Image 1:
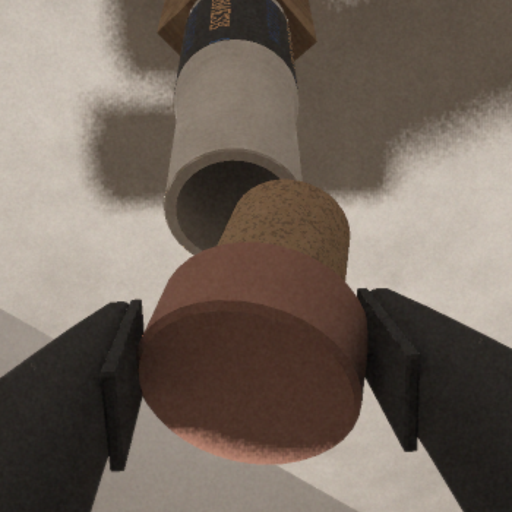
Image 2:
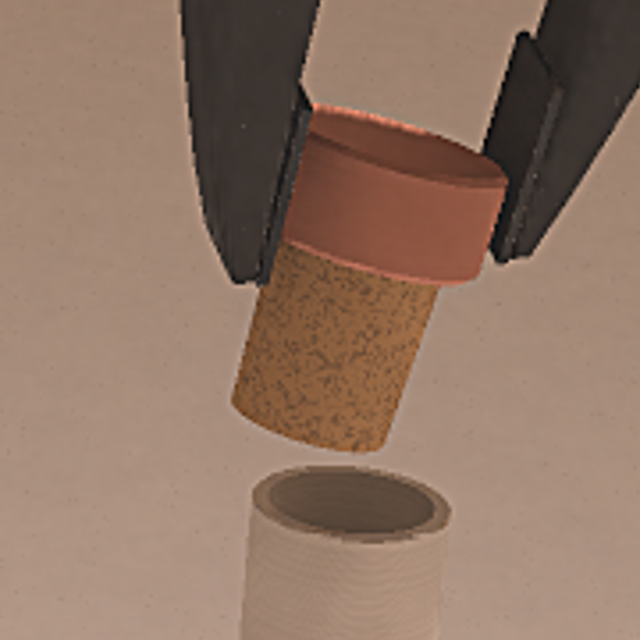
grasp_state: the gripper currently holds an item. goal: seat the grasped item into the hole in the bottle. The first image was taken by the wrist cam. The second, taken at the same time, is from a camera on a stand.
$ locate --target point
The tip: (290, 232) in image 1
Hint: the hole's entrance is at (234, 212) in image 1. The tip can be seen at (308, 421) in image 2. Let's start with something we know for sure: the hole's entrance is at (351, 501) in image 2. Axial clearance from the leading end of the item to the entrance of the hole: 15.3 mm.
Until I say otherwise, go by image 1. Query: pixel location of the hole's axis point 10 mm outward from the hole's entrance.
(234, 240)

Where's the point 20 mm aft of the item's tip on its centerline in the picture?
(271, 299)

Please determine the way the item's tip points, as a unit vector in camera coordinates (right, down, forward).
[0.17, -0.64, 0.75]

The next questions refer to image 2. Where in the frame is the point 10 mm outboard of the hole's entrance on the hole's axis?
(358, 437)

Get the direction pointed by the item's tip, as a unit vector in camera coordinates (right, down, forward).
[-0.28, 0.92, 0.28]

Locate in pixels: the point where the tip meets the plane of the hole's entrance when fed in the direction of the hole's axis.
(298, 520)

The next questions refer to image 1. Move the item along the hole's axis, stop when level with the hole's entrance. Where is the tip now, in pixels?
(286, 188)

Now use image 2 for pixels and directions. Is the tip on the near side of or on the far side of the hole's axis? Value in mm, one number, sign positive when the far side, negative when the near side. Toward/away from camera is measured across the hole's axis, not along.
-9

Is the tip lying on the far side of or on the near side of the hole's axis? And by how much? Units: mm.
9 mm to the near side

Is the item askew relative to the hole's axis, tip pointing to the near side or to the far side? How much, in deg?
4° to the near side

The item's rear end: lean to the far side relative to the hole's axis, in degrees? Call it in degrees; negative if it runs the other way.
4

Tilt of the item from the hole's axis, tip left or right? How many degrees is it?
11° left

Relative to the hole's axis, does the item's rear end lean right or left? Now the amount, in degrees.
11° right
